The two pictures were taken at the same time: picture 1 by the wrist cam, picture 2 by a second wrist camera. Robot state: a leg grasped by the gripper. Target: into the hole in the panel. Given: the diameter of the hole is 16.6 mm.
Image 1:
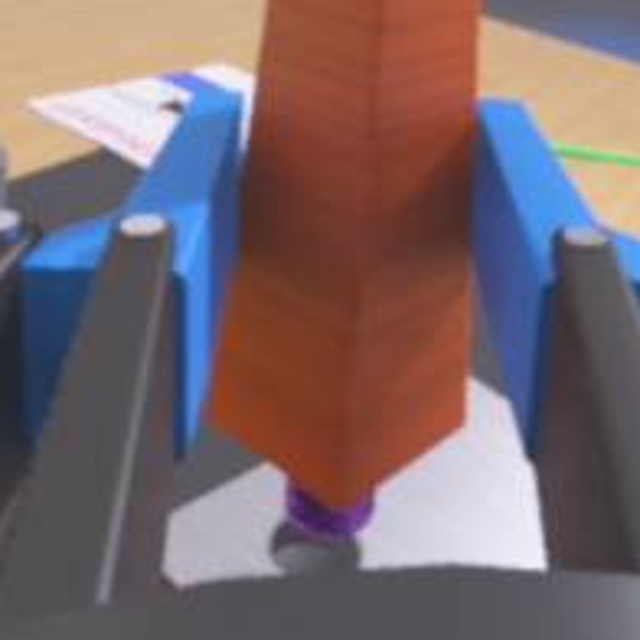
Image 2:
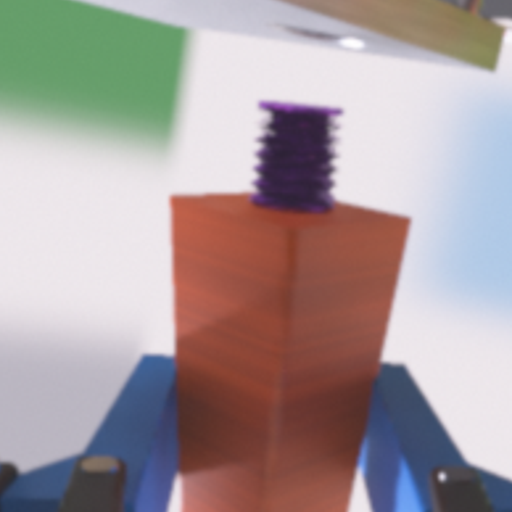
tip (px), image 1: (329, 507)
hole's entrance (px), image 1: (315, 545)
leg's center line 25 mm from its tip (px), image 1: (340, 379)
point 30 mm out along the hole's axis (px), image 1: (346, 401)
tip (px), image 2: (301, 103)
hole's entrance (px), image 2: (315, 35)
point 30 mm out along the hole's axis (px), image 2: (283, 203)
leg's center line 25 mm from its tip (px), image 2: (288, 245)
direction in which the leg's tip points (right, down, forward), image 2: [0.10, -0.96, -0.27]
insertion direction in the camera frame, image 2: [0.20, -0.95, -0.25]
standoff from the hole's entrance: 11.9 mm
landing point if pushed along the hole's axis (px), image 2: (314, 32)
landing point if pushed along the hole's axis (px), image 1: (316, 564)
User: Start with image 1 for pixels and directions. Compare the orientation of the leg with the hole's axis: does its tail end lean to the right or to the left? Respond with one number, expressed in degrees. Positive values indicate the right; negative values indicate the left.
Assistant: -6
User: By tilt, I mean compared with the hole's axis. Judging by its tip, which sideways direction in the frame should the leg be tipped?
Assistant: Left
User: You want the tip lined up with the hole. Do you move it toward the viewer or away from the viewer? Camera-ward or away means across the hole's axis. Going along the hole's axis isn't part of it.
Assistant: away
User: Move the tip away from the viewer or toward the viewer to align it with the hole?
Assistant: away
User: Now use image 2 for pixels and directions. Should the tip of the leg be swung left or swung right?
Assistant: It should be swung right.
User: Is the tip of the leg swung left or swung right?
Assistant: It's swung left.
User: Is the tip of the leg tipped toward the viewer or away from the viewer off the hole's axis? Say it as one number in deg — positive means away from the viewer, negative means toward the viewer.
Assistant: -1
